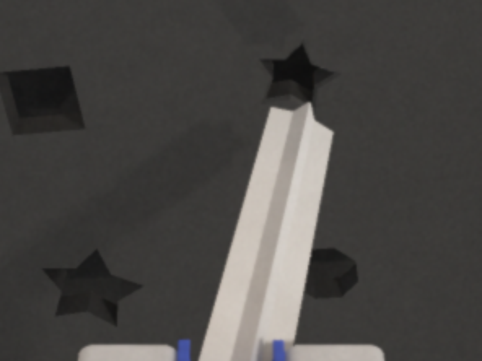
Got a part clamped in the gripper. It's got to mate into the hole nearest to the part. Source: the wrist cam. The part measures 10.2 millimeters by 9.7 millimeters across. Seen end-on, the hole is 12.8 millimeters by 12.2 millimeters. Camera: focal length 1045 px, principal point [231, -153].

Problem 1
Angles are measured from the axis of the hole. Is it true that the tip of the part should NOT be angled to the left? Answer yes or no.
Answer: no
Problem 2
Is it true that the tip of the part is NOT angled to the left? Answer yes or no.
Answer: yes
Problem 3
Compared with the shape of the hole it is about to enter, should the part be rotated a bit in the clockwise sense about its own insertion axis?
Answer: No
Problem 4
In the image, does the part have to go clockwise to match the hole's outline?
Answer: No.
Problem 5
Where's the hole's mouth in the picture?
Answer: [294, 78]
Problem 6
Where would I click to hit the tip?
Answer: [298, 127]
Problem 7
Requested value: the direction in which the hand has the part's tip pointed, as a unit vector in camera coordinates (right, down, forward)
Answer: [0.20, -0.37, 0.91]
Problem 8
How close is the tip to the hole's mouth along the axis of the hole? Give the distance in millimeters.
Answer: 13.0 mm
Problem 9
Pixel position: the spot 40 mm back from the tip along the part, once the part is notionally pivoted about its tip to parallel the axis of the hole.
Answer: [297, 340]
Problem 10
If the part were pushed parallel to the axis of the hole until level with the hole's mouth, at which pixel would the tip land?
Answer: [298, 77]
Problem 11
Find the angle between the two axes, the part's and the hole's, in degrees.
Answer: 8°
